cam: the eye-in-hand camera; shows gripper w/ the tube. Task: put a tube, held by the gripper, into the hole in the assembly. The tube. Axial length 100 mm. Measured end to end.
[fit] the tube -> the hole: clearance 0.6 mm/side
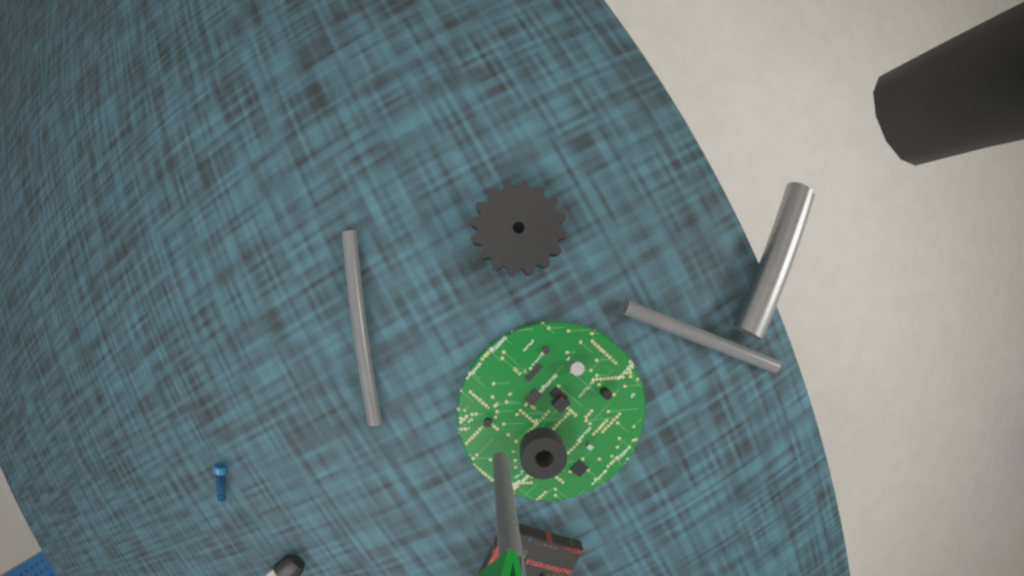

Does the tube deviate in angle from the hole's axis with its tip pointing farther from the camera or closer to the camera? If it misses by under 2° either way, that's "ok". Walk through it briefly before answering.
Tip at (500, 459)
50 mm back along its center line: (506, 518)
If it were straight, that would be at (499, 512)
The difference has a component of 6.1 px farther from the camera
At about 2.32 px/mm, that's 6.1 / 2.32 = 2.6 mm
Its back end leans asin(2.6 / 50) = 3° that way, so its tip points closer to the camera
Answer: closer
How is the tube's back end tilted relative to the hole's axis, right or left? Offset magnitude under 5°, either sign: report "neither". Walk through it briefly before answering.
Tip at (500, 459)
50 mm back along its center line: (506, 518)
If it were straight, that would be at (499, 512)
The difference has a component of 6.6 px right
At about 2.81 px/mm, that's 6.6 / 2.81 = 2.3 mm
Its back end leans asin(2.3 / 50) = 3° that way, so its tip points left
Answer: neither
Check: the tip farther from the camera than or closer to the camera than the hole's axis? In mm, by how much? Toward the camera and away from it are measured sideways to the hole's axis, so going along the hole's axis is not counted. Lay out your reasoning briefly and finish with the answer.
Tip at (500, 459), hole at (544, 459)
Gap along the axis ≈ 8.4 mm
Pushed straight in, it lands at (500, 452)
Its miss has a component of 10.7 px closer to the camera
Scale that way ≈ 1.88 px/mm
Offset = 10.7 / 1.88 = 5.7 mm
Answer: closer, 5.7 mm
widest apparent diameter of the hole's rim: 18 px
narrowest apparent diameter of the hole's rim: 16 px
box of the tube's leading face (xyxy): [492, 452, 508, 466]
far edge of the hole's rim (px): (544, 467)
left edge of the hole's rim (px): (534, 460)
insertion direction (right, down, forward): [-0.01, -0.01, 1.00]
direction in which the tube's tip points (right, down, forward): [-0.06, -0.06, 1.00]
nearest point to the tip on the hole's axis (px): (545, 465)
